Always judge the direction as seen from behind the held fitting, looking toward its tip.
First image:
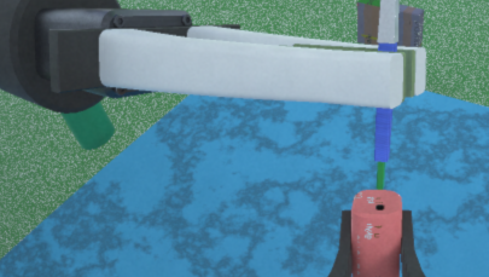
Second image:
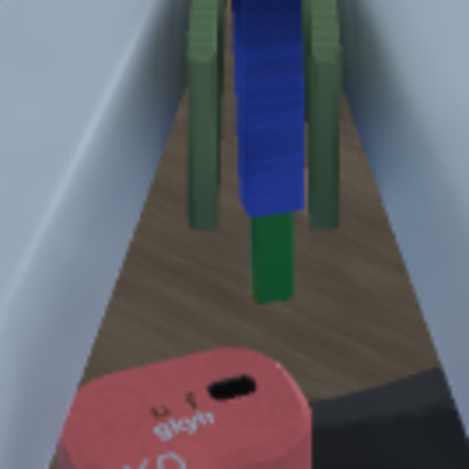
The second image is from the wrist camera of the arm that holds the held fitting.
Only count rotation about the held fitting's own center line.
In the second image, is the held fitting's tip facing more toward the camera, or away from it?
away
